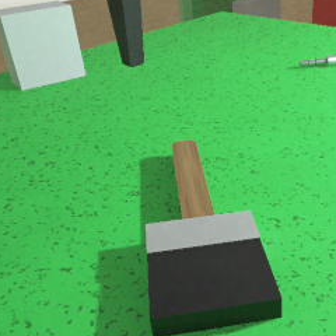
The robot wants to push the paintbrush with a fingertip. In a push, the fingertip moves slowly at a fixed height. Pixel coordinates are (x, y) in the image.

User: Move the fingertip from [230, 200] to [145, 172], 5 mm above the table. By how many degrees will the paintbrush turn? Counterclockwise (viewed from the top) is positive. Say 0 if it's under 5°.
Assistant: 21
